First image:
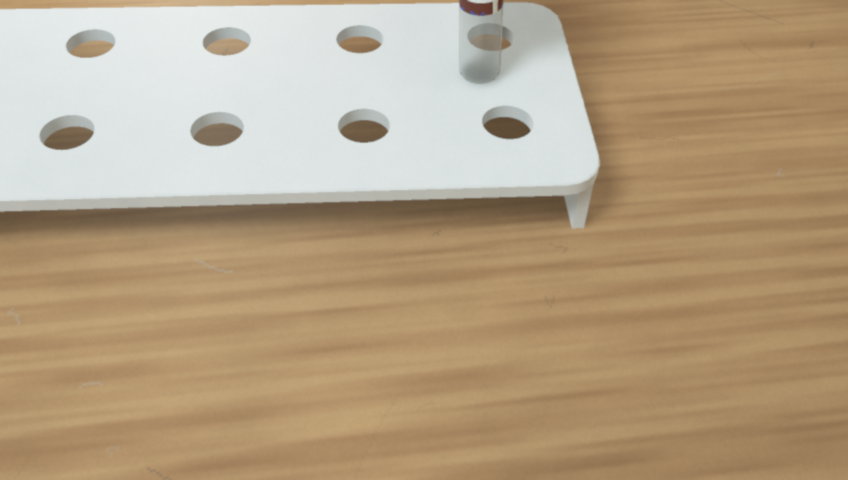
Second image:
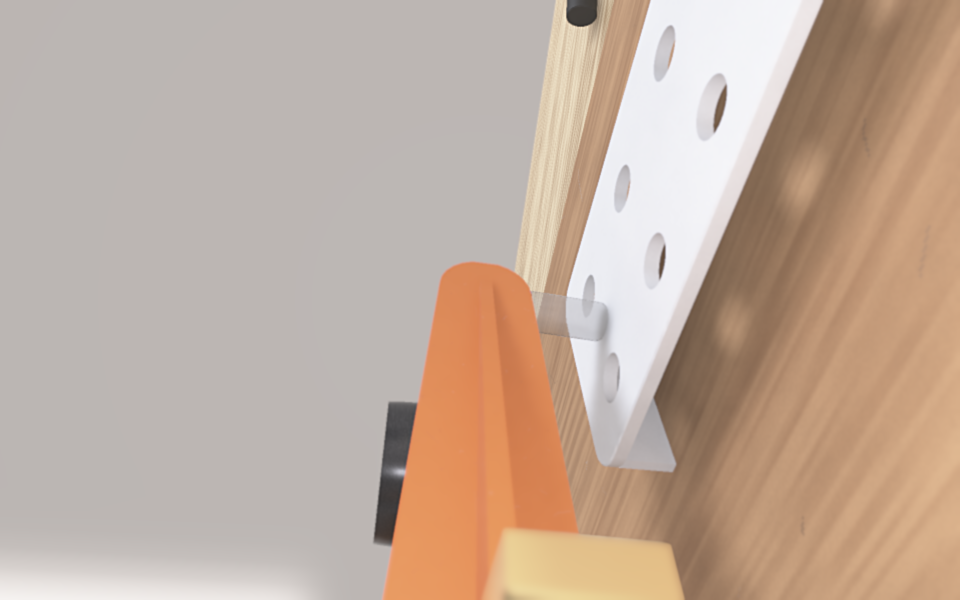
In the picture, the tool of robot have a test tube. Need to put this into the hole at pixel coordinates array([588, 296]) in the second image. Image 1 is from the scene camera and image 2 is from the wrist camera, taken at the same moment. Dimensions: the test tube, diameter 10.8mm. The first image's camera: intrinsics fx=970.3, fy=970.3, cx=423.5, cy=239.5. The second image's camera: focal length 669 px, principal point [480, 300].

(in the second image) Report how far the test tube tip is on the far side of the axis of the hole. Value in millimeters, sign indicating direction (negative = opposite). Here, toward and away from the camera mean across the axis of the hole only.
-18
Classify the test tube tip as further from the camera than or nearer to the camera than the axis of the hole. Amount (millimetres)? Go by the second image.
nearer, 18 mm
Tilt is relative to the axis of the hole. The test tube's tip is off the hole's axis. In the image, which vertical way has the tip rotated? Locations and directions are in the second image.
Down
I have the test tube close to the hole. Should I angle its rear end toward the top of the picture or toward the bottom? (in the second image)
Bottom
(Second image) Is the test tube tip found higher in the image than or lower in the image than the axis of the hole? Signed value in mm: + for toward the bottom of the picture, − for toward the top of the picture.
7
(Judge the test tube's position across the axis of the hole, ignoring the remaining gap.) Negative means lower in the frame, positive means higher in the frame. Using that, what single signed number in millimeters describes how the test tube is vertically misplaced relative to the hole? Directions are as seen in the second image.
-7 mm
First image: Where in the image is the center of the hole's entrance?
[507, 122]
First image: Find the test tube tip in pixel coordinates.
[479, 72]
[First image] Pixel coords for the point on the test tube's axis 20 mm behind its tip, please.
[481, 6]
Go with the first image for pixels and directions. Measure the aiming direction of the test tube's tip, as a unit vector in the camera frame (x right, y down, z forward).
[0.03, 0.68, 0.74]
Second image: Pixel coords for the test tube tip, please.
[601, 322]
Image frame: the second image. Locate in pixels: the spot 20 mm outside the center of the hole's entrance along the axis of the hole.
[522, 288]
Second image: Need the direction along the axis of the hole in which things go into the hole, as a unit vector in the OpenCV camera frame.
[0.99, 0.11, 0.12]
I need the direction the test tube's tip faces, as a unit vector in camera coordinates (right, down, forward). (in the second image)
[0.98, 0.15, 0.15]
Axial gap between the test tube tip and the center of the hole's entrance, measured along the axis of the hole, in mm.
1 mm
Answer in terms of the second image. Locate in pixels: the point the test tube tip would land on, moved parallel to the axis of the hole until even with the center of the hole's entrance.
[604, 322]
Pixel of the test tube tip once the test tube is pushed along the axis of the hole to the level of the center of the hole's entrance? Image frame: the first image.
[479, 74]
